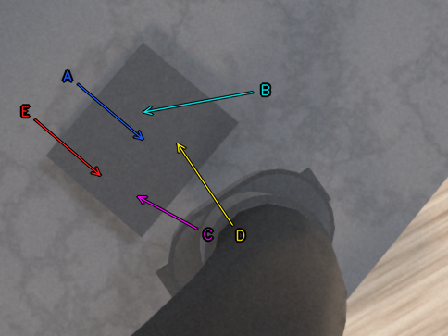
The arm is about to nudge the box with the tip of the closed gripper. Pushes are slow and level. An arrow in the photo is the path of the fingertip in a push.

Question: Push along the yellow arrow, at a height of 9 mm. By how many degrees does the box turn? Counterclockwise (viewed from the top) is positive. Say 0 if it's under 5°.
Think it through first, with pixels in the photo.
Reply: The push goes from [232, 225] to [177, 144].
In the photo, it goes mostly up.
The center of mass is at [143, 140].
The push's line passes right of the center of mass.
Pushing up, right of the center of mass, turns it counterclockwise.
Answer: 6
